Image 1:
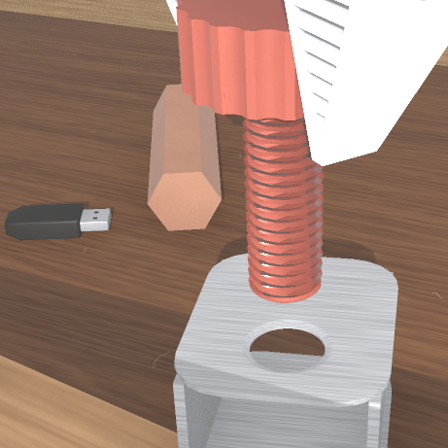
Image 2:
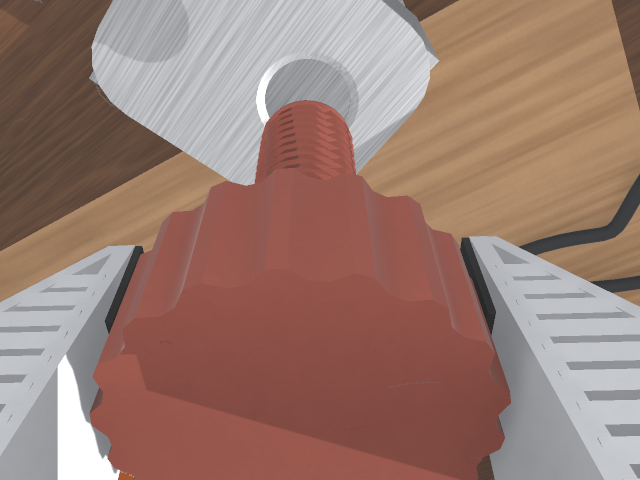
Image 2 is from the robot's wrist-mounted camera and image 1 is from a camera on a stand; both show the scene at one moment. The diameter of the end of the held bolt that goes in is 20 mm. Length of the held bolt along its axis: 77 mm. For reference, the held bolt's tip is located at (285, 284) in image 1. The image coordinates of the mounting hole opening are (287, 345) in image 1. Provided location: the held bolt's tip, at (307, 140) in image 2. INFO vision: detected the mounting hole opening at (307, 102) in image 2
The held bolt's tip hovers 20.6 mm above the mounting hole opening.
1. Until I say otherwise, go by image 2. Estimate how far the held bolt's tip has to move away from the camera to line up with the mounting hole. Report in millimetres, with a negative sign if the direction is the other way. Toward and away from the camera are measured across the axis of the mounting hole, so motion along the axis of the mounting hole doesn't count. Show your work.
Image 2: leading end at (307, 140), mounting hole at (307, 102)
Image 1: leading end at (285, 284), mounting hole at (287, 345)
Let g be the gap along the axis, d the offset away from image 2's camera, and s the offset to the right in image 2
s ≈ 0.0 mm
In image 2 it looks 8.2 mm out along the axis: 0.38 g + 0.93 d = 8.2
In image 1 it looks 16.4 mm out along the axis: 0.8 g - 0.28 d - 0.53 s = 16.4
Solving: g = 20.6 mm, d = 0.4 mm
Answer: -0.4
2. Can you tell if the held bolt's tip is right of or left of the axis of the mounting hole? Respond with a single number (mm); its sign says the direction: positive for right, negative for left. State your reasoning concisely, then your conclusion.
Leading end at (307, 140), mounting hole at (307, 102)
Gap along the axis ≈ 20.6 mm
Pushed straight in, it lands at (307, 104)
Its miss has a component of 0.1 px right
Scale that way ≈ 4.05 px/mm
Offset = 0.1 / 4.05 = 0.0 mm
Answer: 0.0
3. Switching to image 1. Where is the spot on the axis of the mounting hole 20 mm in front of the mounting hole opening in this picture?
(286, 285)
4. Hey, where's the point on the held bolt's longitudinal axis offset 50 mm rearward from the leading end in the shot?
(283, 109)
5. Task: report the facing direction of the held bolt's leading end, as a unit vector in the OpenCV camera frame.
[0.03, 0.86, 0.52]
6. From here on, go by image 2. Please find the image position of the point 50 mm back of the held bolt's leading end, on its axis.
(303, 285)
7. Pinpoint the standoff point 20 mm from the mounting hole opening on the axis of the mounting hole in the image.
(307, 138)
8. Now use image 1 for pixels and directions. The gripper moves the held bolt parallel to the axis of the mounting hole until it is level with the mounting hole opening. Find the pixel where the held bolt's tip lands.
(286, 346)
